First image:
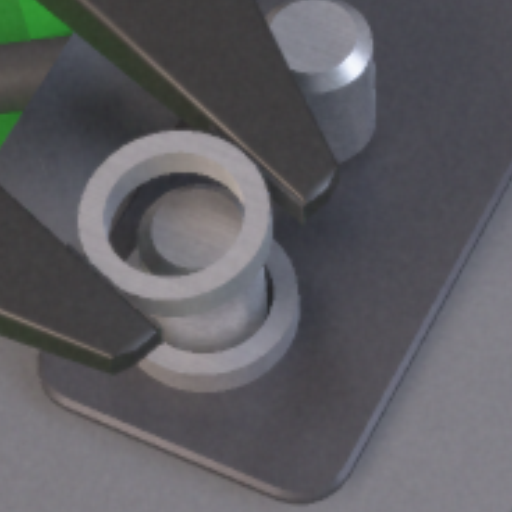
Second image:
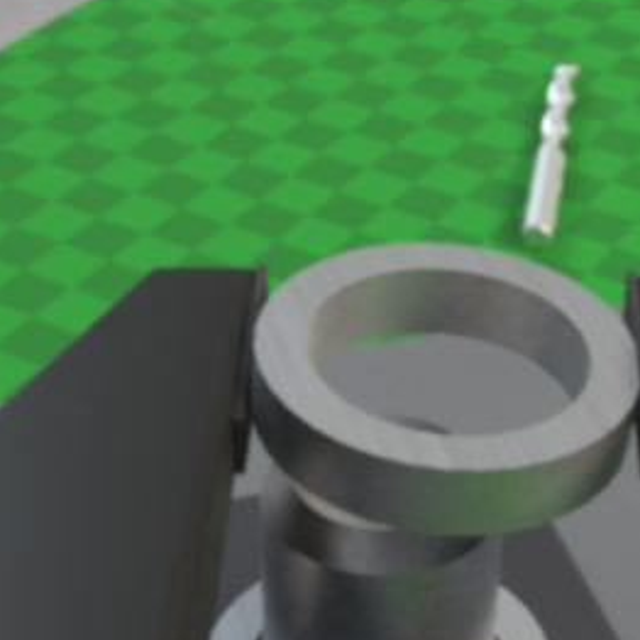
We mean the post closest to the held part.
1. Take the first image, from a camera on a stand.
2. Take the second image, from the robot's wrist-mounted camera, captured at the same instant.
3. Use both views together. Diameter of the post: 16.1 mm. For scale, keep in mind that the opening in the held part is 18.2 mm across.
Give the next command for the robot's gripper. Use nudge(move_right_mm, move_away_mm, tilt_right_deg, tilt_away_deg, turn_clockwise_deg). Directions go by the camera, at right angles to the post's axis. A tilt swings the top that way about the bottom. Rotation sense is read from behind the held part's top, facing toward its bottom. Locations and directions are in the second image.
nudge(-3.6, -0.7, -4, 0, 0)
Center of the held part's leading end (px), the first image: (178, 233)
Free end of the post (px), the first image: (197, 228)
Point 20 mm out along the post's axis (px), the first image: (186, 147)
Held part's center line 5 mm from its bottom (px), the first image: (173, 215)
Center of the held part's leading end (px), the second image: (441, 413)
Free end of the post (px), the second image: (383, 469)
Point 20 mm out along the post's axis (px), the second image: (390, 206)
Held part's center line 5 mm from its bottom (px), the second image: (449, 350)
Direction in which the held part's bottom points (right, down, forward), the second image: [-0.12, 0.84, 0.54]
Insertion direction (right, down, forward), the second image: [-0.05, 0.84, 0.54]
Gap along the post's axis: 4.1 mm
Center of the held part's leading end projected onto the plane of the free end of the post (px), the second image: (439, 464)
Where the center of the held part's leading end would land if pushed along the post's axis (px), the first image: (181, 249)
